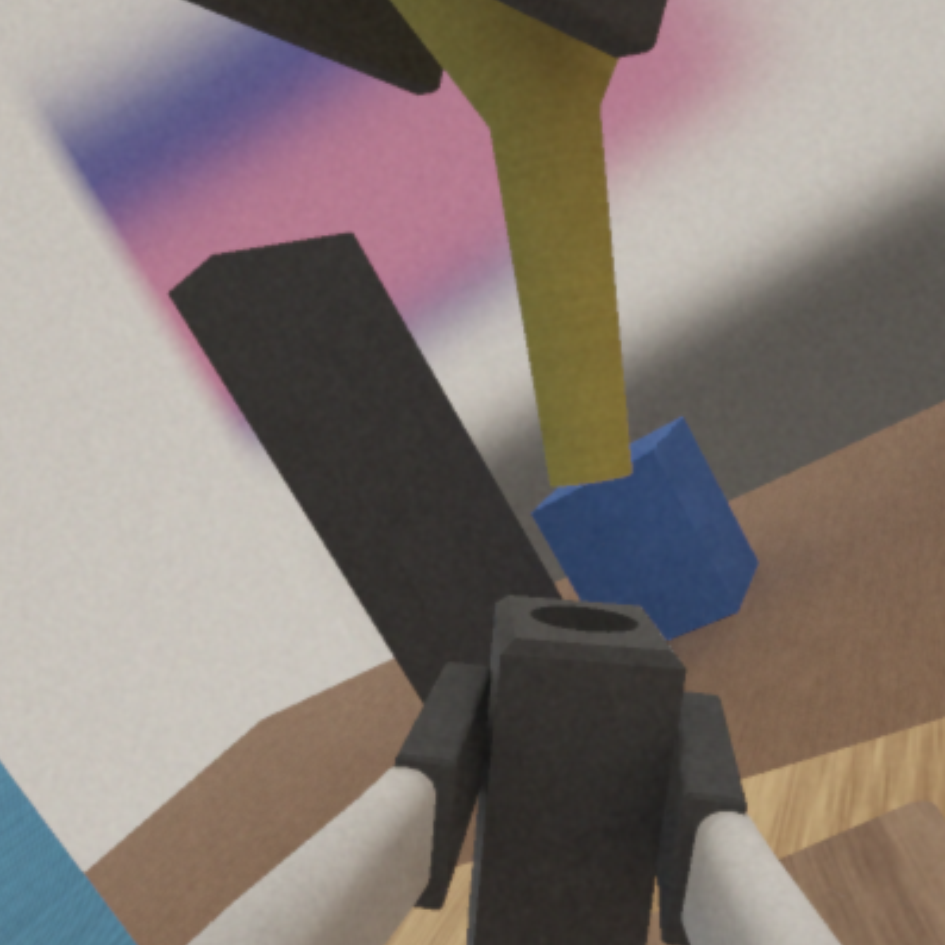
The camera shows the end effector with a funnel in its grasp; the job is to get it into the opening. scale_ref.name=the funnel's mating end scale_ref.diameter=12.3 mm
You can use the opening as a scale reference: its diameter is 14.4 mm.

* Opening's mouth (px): (584,618)
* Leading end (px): (590,479)
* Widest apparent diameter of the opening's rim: 110 px
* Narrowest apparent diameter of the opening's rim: 24 px
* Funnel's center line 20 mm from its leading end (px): (568,303)
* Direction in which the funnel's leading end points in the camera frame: [0.16, 0.95, 0.25]
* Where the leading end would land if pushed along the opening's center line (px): (573,631)
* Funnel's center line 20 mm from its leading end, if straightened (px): (610,301)
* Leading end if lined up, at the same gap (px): (600,474)
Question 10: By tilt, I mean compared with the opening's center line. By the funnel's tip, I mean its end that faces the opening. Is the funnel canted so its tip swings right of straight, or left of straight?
Right
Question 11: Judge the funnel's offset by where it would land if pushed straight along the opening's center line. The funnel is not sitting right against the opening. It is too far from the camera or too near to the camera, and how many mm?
Too near to the camera, by 8 mm.
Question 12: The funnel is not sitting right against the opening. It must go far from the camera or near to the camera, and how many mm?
Far from the camera, by 8 mm.
